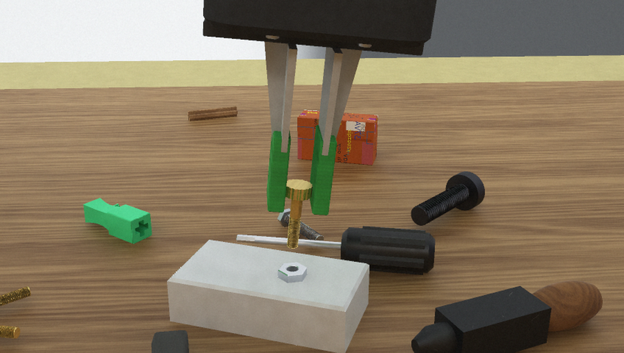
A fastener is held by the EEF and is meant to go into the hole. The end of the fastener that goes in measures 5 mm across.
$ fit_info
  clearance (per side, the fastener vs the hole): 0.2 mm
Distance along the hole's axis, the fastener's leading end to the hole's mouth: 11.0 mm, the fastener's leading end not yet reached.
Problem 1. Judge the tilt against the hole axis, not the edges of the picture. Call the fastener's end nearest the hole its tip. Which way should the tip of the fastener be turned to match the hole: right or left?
Right

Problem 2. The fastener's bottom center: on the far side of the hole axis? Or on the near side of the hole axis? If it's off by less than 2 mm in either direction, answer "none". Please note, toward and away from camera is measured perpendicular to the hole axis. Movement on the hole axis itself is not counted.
none
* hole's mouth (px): (292, 268)
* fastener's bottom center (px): (292, 246)
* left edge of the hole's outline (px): (286, 268)
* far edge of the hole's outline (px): (292, 265)
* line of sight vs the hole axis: 61°
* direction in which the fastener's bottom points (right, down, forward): [-0.10, 0.93, 0.35]
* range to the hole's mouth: 32.1 cm
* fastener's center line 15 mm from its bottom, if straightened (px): (292, 214)
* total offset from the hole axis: 0.01 cm
